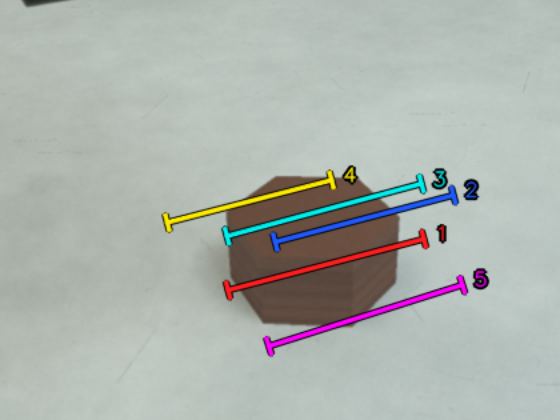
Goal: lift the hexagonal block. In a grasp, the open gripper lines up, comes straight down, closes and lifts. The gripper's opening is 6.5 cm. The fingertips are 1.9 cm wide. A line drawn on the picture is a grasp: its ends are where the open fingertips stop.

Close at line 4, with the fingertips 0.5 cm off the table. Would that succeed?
No
